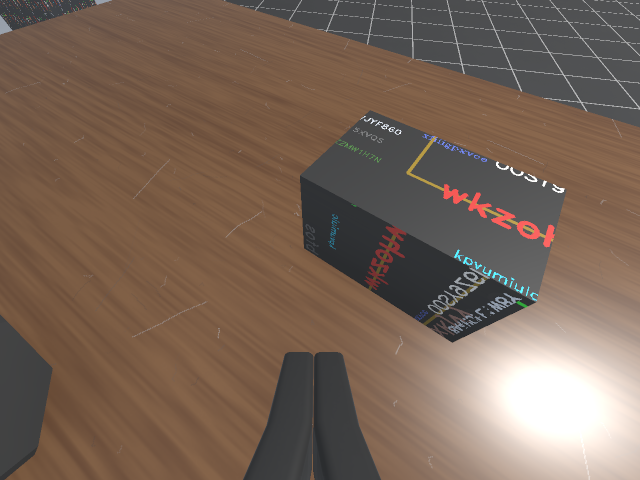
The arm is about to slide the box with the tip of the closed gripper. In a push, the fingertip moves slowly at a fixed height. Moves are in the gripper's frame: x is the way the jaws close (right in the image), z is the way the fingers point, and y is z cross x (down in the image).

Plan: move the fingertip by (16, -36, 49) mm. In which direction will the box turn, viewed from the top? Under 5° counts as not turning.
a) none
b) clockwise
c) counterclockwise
b

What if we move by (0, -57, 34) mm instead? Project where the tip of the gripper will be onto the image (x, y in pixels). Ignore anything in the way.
(315, 192)

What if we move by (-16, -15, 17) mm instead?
(272, 311)
